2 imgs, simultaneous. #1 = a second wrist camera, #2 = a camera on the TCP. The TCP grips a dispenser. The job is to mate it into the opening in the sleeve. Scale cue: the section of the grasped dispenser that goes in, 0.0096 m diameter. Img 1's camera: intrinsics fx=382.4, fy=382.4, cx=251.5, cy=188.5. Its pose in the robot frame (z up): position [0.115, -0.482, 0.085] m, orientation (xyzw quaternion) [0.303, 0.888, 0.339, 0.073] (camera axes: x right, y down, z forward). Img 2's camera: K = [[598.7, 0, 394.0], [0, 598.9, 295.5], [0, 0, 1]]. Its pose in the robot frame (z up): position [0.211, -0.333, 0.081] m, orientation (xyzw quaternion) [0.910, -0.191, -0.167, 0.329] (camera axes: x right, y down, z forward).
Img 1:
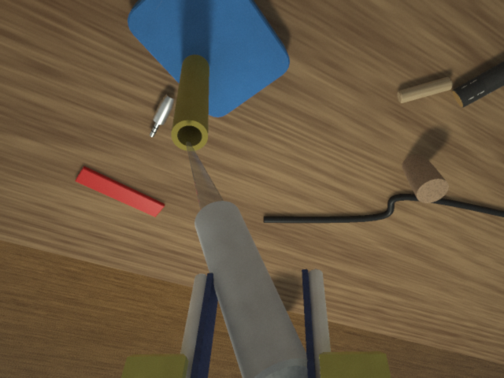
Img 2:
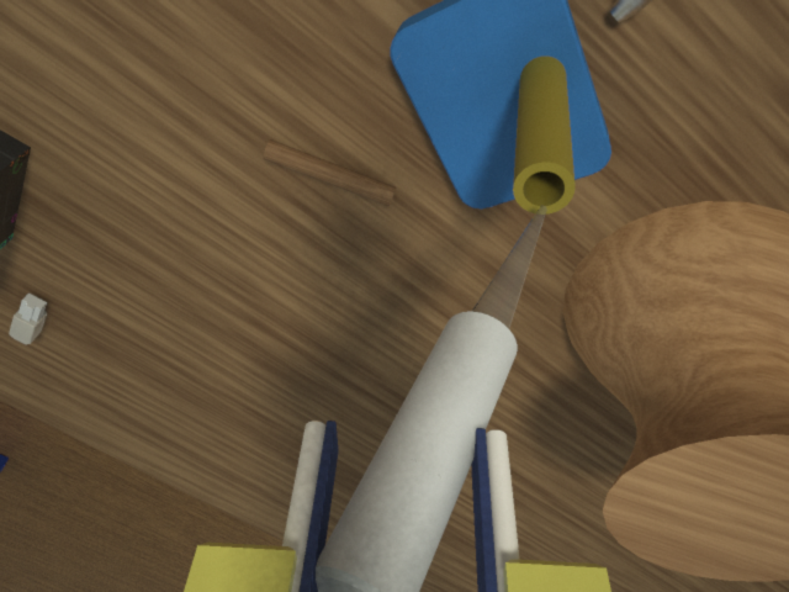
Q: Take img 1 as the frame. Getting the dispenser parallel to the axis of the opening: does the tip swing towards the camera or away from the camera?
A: Towards

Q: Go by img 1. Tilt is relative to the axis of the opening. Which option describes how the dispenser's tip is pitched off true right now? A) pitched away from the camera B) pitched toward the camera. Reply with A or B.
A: A

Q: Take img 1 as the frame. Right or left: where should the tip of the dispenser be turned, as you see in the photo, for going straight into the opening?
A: right

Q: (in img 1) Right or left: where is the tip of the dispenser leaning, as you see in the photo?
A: left

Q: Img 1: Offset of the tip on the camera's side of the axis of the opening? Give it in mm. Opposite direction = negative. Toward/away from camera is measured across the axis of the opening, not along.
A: 1.1

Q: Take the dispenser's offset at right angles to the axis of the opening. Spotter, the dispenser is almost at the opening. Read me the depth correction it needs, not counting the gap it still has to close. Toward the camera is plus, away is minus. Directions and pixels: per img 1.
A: -1.1 mm
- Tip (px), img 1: (188, 143)
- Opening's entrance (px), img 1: (189, 136)
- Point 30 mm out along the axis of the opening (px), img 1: (185, 178)
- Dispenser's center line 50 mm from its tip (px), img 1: (216, 217)
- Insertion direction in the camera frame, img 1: [-0.08, -0.65, 0.76]
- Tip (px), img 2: (543, 208)
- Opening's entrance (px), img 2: (543, 189)
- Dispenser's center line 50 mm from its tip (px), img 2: (482, 335)
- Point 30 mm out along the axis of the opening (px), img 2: (544, 257)
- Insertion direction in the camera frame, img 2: [0.18, -0.66, 0.73]
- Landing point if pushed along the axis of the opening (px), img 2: (543, 193)
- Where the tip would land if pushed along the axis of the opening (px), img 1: (188, 133)
